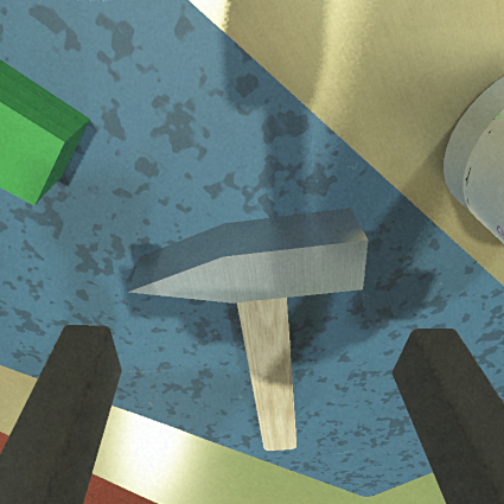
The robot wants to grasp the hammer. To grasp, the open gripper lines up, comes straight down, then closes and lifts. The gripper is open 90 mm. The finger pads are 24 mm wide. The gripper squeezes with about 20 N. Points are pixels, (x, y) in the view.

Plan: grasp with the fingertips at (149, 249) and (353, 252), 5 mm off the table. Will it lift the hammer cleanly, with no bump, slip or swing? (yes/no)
no
